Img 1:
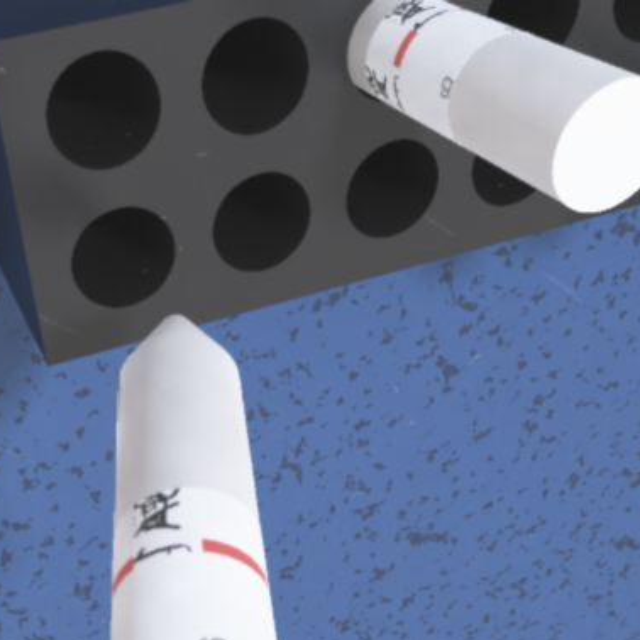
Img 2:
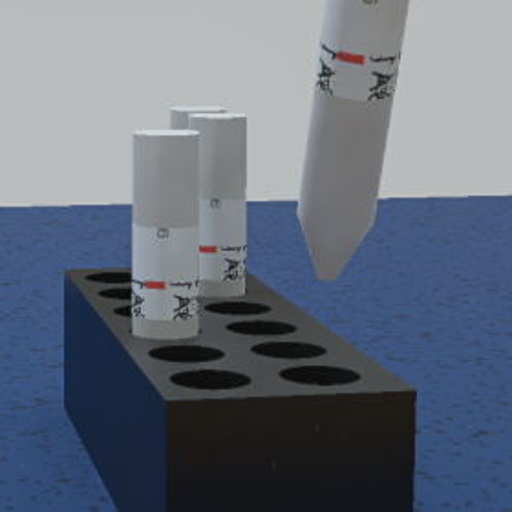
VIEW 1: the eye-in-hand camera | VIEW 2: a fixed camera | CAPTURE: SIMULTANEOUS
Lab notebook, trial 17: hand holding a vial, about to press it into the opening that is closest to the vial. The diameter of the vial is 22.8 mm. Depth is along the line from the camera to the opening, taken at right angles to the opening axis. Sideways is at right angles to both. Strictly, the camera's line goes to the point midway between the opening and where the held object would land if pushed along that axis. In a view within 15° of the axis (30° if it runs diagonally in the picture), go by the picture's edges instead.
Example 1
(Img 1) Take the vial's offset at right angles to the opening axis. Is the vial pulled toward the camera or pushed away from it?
pushed
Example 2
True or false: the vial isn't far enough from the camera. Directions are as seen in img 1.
False
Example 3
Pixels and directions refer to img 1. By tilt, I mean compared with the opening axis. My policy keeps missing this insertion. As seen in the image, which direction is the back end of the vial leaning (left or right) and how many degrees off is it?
Left, 17 degrees
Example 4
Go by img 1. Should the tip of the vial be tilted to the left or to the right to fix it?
The tip should be tilted to the left.
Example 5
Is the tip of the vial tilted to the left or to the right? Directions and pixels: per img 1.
The tip is tilted to the right.
